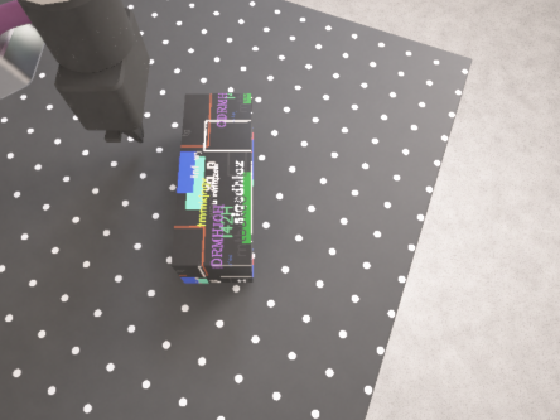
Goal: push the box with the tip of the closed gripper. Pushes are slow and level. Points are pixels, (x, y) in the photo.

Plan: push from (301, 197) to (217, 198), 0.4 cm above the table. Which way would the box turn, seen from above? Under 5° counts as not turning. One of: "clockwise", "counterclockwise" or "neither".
neither
